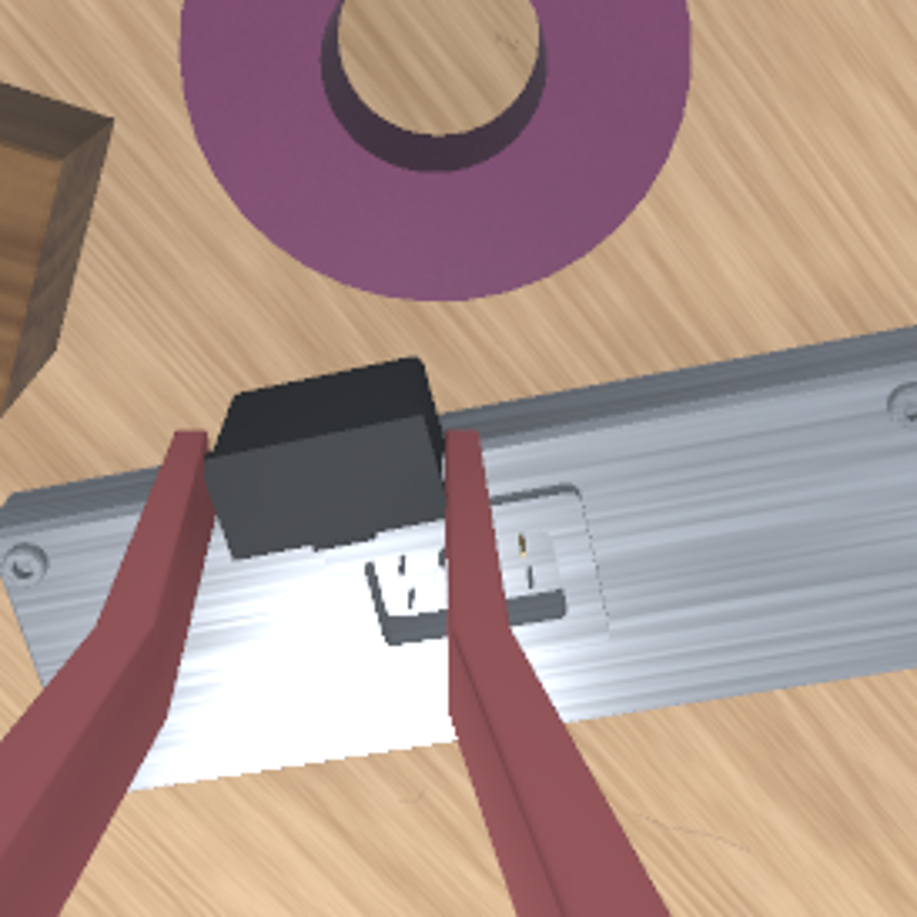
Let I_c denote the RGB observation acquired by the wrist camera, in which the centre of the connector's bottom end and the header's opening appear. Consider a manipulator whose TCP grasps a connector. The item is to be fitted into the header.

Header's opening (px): (466, 589)
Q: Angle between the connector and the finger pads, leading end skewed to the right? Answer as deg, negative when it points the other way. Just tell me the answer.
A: 1
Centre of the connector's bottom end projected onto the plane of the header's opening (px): (339, 417)
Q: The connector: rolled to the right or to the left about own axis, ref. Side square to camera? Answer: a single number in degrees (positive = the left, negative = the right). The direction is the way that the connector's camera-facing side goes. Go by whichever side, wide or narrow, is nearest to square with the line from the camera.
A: 25
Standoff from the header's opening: 0.5 mm
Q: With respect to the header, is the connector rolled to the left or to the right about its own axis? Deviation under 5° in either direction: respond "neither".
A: neither
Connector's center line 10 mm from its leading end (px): (330, 460)
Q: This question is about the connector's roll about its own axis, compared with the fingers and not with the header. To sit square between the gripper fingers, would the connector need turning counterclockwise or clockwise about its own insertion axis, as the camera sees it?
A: Clockwise
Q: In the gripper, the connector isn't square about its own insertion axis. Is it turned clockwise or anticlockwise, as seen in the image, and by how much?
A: anticlockwise, 14°
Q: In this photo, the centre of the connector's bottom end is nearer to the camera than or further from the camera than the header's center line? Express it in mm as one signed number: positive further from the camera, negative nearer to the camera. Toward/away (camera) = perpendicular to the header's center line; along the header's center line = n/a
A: -25.2
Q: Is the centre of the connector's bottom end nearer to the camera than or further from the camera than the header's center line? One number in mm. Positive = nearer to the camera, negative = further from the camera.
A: 25.2
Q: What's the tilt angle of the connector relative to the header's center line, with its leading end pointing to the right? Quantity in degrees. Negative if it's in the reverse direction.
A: -1
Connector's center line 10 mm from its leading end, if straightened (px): (329, 458)
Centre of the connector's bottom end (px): (338, 419)
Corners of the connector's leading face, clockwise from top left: (229, 393), (421, 353), (446, 444), (259, 483)
